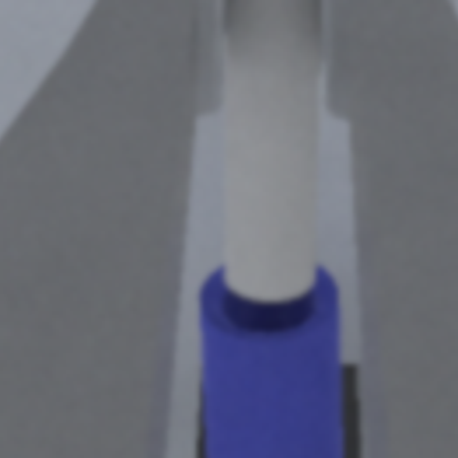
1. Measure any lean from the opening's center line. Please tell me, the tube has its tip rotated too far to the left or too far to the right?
Too far to the left.
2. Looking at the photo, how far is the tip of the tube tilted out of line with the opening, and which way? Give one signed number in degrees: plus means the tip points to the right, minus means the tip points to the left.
-2°
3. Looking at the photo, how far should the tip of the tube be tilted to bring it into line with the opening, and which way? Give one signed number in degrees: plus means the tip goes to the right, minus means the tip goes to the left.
2°
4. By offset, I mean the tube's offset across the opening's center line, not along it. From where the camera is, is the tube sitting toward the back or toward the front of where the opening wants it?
front
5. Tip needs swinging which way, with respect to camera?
Away from the camera.
